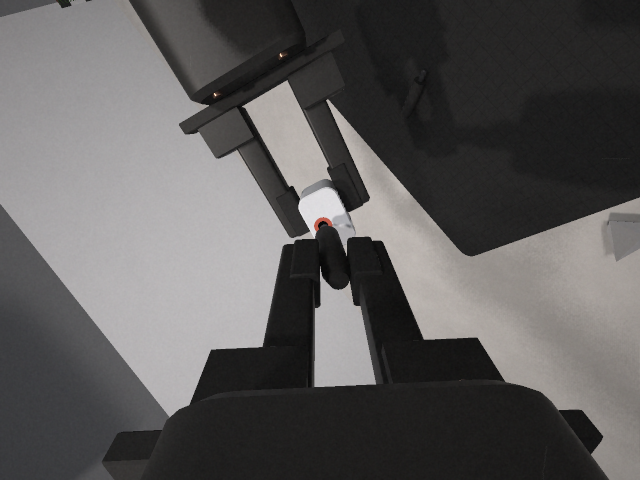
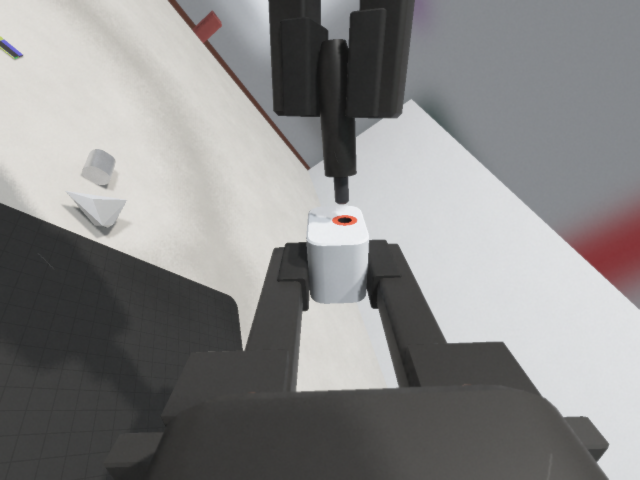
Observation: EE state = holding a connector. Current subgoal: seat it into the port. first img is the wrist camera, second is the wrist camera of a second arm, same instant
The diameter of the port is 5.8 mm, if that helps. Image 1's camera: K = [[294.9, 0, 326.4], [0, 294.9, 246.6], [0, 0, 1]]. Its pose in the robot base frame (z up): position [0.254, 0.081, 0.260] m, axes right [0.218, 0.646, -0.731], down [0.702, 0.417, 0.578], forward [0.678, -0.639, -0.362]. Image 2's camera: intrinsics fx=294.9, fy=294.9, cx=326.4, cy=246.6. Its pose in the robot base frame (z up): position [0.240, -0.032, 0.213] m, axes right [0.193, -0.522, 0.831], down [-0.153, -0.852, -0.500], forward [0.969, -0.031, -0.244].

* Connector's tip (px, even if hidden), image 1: (324, 228)
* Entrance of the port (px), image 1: (323, 226)
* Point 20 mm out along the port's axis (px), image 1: (324, 238)
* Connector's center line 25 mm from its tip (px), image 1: (330, 249)
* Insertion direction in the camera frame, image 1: [-0.03, -0.38, 0.92]
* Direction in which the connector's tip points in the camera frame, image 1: [-0.11, -0.44, 0.89]
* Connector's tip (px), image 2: (342, 203)
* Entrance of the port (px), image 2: (344, 220)
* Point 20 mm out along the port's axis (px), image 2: (344, 170)
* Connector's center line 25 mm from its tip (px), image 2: (338, 133)
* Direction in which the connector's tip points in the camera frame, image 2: [0.07, 0.91, 0.41]
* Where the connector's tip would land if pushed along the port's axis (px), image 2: (342, 221)
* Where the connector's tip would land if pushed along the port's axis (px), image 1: (324, 224)
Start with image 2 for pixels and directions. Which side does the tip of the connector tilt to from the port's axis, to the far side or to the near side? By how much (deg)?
5° to the near side
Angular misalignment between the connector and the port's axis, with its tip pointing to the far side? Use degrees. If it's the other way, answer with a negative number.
-5
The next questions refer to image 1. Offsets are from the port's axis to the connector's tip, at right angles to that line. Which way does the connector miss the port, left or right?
right
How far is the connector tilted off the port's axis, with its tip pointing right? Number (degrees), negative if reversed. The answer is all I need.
-4
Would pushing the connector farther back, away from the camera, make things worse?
No
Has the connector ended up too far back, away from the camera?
No
